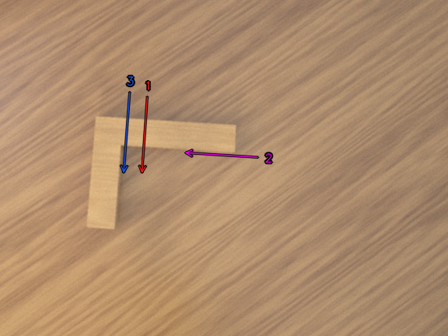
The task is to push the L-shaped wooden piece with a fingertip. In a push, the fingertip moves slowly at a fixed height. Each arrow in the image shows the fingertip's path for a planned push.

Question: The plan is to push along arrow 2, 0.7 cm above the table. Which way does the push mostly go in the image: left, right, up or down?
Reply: left

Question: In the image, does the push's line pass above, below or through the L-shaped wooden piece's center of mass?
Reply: Through it

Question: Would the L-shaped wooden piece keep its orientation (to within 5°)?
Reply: Yes.
